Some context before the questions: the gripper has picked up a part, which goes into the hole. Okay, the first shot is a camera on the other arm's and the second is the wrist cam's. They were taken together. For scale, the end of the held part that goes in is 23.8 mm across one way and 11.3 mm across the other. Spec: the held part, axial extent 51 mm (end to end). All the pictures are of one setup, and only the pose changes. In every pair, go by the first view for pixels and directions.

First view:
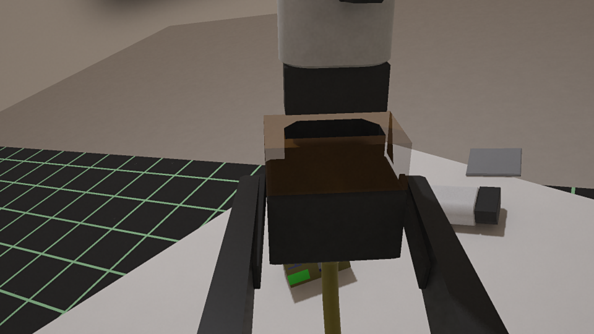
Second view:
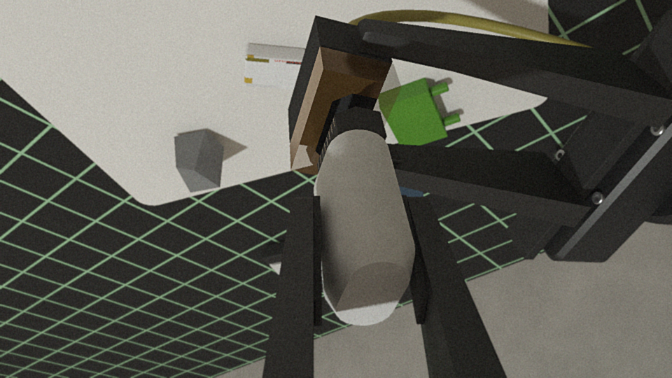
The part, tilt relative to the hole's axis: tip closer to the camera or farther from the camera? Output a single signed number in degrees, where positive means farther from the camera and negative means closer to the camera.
0
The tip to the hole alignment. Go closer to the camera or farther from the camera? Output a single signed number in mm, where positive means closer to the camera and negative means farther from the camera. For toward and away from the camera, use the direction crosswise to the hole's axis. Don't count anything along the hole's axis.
0
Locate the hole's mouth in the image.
[332, 128]
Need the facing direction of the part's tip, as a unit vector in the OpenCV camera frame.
[0.01, 0.89, 0.45]

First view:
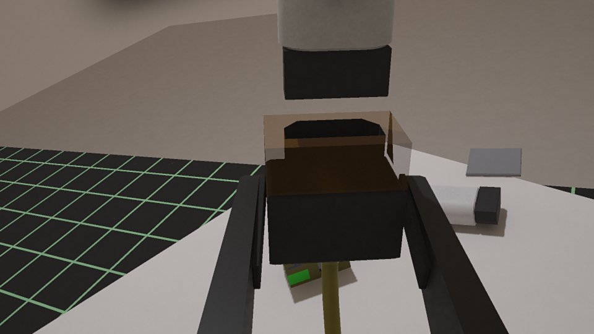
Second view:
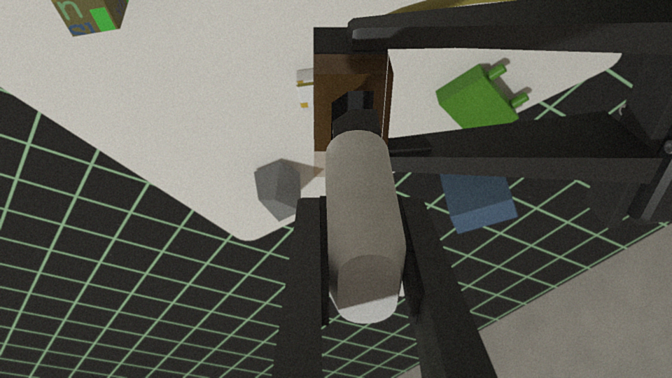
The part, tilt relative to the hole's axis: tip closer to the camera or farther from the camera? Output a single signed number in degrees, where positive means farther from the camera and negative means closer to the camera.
0
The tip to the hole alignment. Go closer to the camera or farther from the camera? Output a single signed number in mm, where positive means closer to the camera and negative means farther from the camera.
0
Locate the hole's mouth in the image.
[332, 128]
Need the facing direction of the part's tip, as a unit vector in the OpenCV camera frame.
[0.01, 0.89, 0.45]

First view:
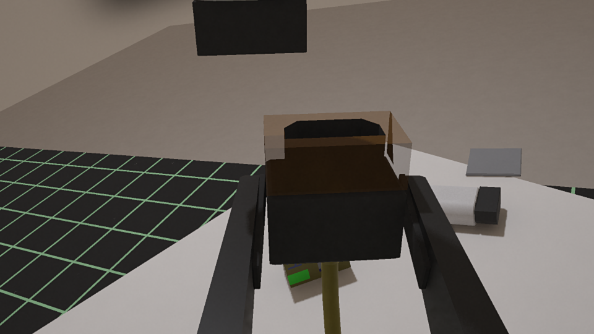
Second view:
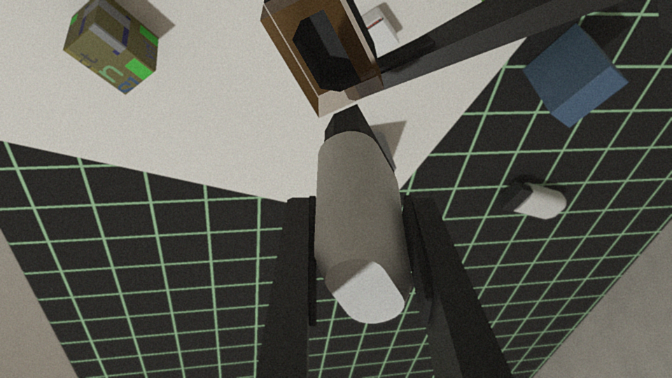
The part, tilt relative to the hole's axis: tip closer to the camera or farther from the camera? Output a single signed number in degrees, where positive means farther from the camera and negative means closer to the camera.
-2
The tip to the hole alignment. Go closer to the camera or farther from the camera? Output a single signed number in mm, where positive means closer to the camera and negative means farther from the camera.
-1
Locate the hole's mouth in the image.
[332, 128]
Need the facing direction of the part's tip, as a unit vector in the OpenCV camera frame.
[0.02, 0.91, 0.41]

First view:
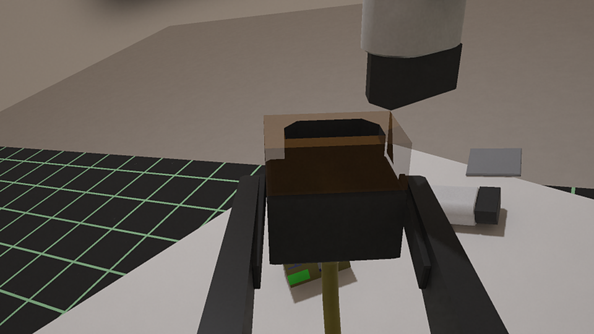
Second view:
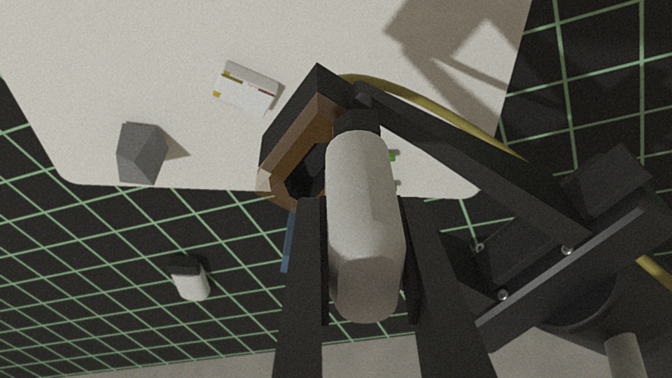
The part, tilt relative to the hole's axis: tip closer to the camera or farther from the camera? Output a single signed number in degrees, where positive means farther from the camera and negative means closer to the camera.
0
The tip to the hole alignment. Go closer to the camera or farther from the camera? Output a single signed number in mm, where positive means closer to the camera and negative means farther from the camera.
3
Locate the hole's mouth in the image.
[332, 128]
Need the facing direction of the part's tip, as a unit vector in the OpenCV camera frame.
[0.01, 0.89, 0.45]
